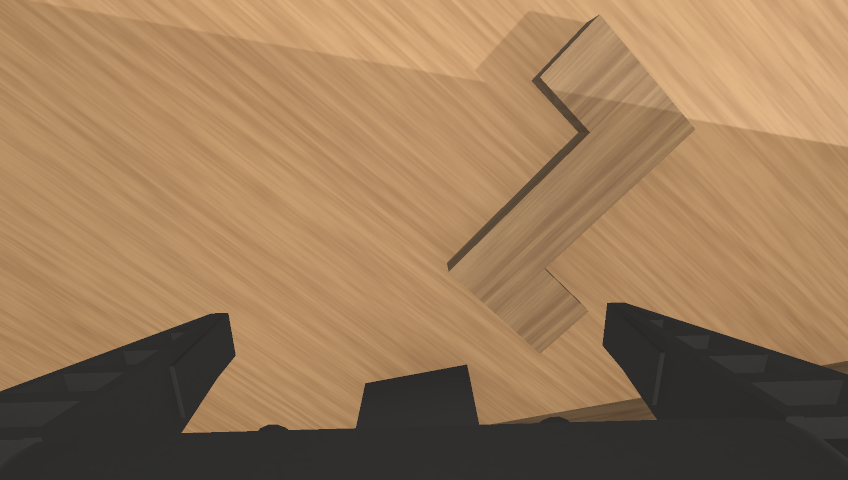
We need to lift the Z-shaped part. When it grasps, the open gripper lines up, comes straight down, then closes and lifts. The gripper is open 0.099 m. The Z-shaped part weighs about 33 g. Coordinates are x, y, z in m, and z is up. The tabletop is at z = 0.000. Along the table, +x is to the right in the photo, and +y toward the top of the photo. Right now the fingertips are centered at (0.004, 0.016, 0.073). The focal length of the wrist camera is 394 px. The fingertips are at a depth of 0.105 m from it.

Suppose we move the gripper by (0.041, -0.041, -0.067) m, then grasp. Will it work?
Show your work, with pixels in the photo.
Open fingertips: (400, 340) and (616, 334)
Their height above the table: 0.007 m
Way in: clear.
The fingers overlap it by 0.005 m from their tips.
They meet a corner or a slope.
That's too steep for friction to hold.
Answer: No

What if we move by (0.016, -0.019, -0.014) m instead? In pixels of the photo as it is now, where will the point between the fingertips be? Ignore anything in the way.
(469, 361)

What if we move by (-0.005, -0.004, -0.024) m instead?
(402, 305)

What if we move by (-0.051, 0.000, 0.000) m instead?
(227, 330)

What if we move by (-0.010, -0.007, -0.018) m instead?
(386, 320)

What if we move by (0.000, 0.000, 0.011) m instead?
(418, 352)

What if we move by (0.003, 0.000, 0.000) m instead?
(430, 329)

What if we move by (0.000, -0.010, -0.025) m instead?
(419, 318)

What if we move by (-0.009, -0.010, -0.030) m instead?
(392, 311)
